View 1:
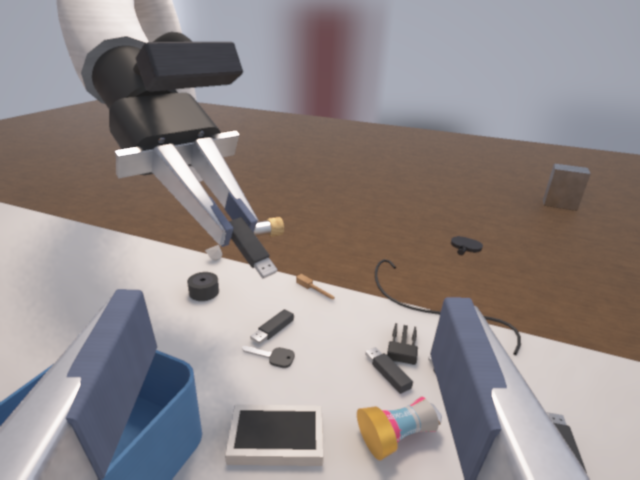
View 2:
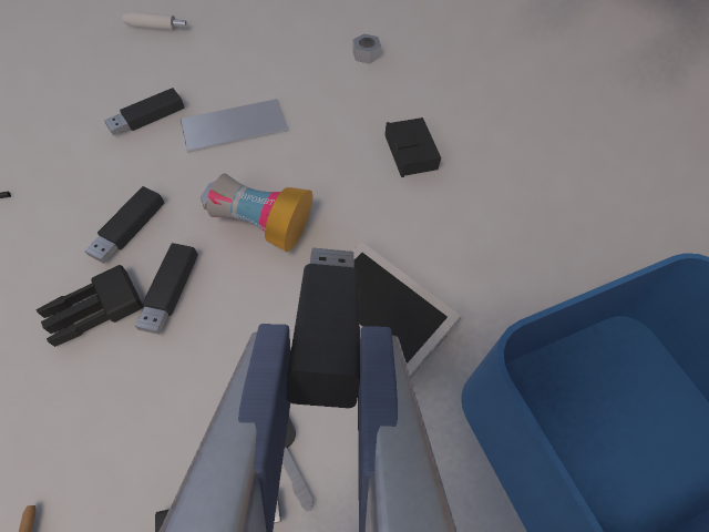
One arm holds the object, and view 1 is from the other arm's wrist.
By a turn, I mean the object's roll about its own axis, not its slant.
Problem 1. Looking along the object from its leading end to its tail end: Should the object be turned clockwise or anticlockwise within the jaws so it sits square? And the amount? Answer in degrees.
5° clockwise
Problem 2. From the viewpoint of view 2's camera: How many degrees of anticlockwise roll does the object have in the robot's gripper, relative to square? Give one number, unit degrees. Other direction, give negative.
-5
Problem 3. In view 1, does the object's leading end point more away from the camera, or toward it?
toward
